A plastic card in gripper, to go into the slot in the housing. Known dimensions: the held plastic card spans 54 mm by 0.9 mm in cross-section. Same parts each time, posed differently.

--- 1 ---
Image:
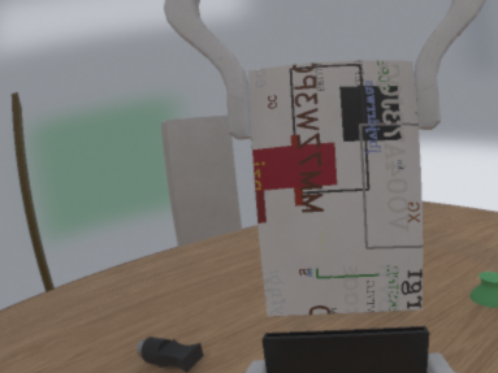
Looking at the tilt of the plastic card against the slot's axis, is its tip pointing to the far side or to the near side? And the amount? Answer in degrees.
0°

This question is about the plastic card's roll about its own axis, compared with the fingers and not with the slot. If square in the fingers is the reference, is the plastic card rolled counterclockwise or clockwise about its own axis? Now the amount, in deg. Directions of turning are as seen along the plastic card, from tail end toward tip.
0°

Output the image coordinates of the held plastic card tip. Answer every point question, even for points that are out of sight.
(344, 313)

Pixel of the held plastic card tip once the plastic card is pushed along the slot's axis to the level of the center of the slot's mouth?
(345, 332)

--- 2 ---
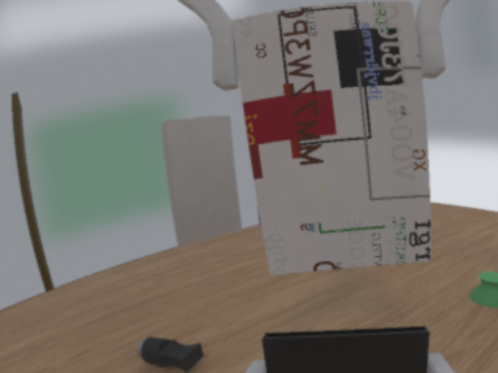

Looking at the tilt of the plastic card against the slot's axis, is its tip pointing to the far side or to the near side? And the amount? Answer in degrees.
9° to the far side

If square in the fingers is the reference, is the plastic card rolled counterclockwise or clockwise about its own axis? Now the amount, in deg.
0°

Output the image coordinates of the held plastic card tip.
(350, 267)

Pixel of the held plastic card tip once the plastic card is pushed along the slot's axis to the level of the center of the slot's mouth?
(353, 332)

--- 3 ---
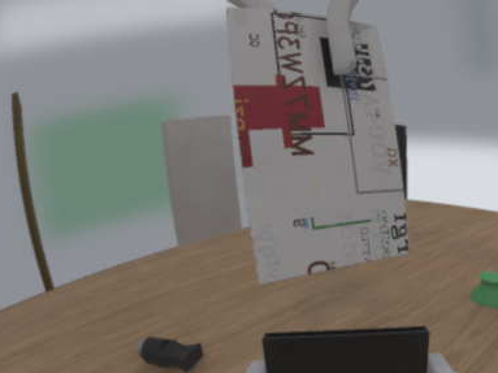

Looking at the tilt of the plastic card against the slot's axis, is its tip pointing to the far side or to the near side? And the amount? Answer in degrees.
2° to the near side

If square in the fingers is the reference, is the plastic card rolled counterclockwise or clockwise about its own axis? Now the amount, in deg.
30° counterclockwise

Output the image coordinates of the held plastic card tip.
(343, 266)

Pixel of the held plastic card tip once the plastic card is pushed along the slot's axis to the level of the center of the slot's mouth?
(346, 341)
